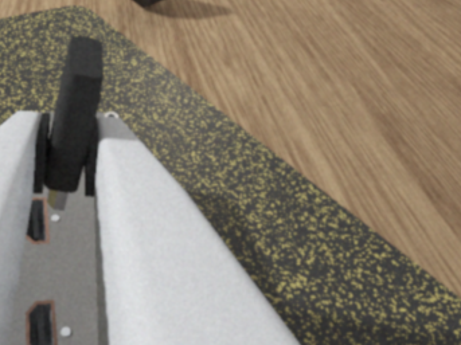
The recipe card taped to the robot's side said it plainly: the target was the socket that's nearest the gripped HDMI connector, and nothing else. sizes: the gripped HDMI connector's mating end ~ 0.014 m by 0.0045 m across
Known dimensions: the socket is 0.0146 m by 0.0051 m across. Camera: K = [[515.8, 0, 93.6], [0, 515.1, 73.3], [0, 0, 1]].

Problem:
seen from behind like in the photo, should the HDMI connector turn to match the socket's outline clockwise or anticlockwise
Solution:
anticlockwise

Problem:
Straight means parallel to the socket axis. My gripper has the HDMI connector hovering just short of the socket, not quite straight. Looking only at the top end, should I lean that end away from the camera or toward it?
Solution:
Toward the camera.

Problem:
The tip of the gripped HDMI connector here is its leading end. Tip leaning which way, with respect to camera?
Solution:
Toward the camera.

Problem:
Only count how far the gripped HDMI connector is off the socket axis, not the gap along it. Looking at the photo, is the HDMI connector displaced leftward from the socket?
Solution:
No

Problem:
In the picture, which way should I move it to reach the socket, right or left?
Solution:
left

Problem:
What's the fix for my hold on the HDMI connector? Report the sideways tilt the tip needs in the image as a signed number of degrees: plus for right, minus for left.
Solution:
7°

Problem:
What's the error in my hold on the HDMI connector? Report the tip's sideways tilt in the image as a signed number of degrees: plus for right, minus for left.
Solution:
-7°
